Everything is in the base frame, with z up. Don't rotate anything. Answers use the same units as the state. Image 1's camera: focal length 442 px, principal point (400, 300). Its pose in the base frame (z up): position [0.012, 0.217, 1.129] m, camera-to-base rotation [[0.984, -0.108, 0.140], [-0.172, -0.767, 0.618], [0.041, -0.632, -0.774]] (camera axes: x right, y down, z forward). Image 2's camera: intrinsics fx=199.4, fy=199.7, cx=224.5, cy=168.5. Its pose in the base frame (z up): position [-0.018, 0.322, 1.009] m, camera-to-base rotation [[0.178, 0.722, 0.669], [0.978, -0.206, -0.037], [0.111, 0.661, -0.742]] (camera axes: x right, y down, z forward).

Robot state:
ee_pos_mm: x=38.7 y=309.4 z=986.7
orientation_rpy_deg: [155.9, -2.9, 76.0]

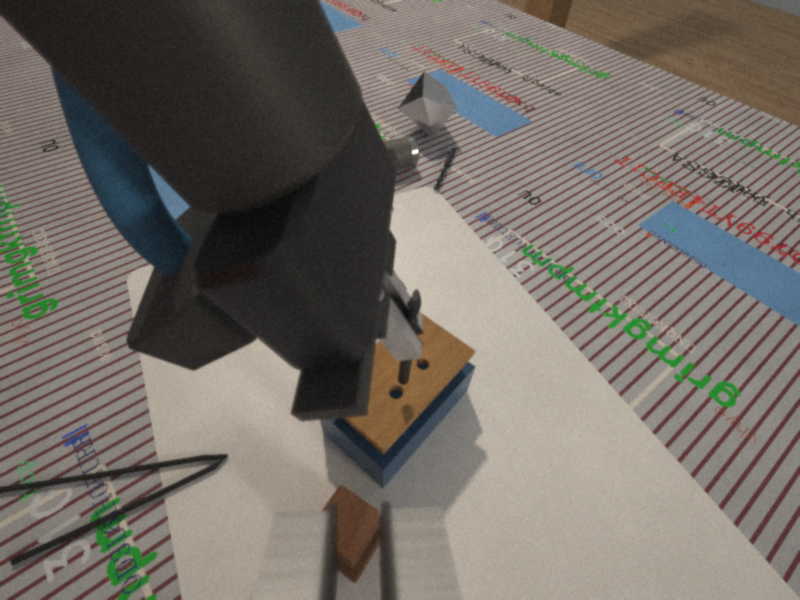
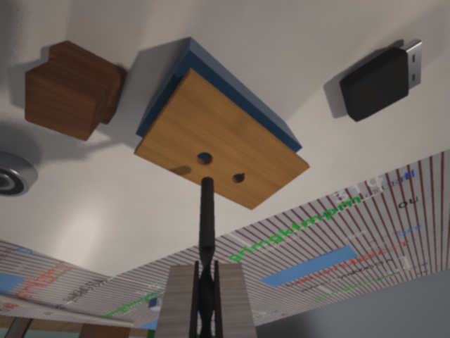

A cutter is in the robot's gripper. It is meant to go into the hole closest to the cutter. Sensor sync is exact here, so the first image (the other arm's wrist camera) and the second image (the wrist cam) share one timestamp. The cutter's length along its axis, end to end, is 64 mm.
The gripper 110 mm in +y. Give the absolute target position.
x=38.7 y=419.4 z=986.7
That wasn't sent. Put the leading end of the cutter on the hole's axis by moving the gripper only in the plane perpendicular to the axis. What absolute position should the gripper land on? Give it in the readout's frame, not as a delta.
x=35.7 y=309.2 z=986.7
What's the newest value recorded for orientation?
[155.9, -2.9, 76.0]
